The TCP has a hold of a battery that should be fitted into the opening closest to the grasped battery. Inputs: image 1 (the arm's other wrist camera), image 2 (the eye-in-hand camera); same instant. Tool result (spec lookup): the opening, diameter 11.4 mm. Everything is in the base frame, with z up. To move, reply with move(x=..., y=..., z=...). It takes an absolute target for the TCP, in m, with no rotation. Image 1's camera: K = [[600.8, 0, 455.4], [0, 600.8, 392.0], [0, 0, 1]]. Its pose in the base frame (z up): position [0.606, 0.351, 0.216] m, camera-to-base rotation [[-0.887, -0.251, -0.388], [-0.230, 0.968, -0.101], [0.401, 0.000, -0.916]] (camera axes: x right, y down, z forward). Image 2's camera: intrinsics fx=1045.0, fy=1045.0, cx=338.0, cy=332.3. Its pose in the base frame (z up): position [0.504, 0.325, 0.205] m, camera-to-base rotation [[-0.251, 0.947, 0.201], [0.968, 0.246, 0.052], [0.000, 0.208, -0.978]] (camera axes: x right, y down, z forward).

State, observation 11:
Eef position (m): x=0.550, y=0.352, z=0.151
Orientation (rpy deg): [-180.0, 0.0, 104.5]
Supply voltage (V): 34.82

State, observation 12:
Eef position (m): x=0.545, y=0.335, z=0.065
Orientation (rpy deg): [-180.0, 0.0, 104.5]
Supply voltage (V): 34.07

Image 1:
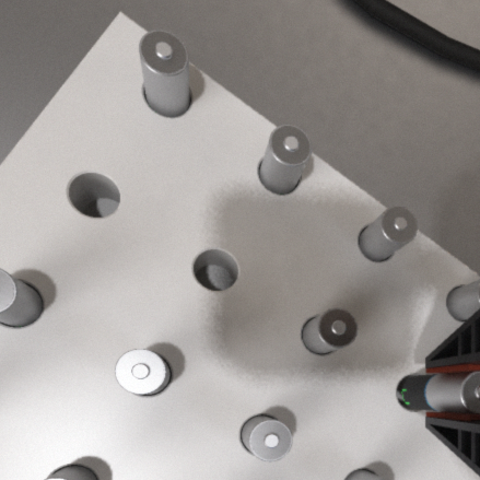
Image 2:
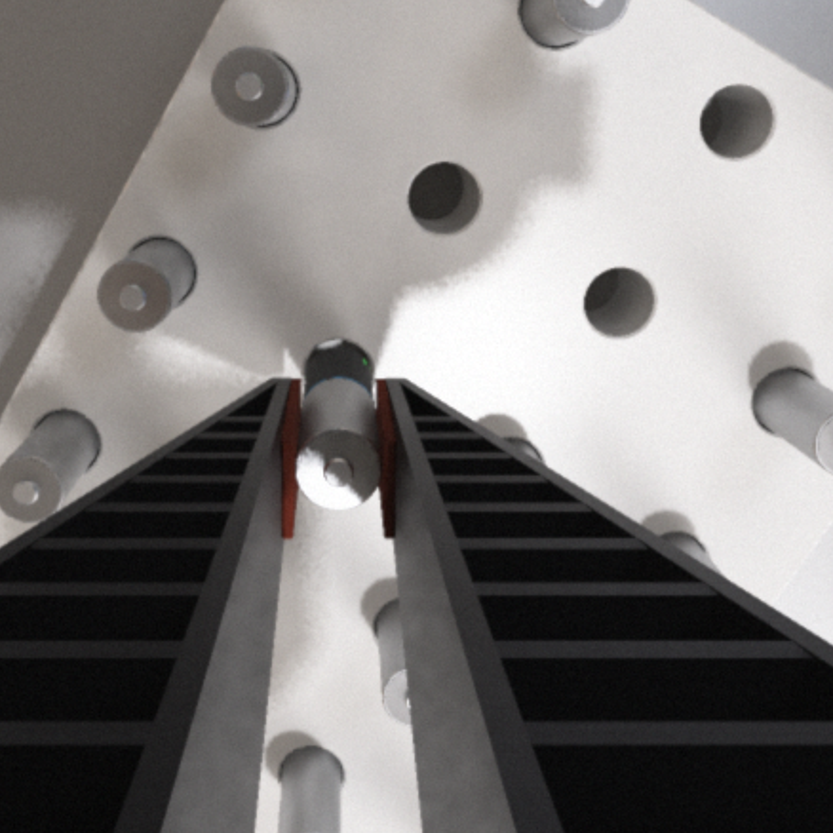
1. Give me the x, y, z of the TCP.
x=0.545, y=0.335, z=0.065

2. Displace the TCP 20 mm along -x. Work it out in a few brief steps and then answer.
Now at x=0.545, y=0.335, z=0.065
Move by x=-0.020, y=0.000, z=0.000
x: 0.545 - 0.020 = 0.525
y: 0.335 + 0.000 = 0.335
z: 0.065 + 0.000 = 0.065
Answer: move(x=0.525, y=0.335, z=0.065)

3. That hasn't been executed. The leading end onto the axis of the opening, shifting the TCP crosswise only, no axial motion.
move(x=0.545, y=0.335, z=0.065)
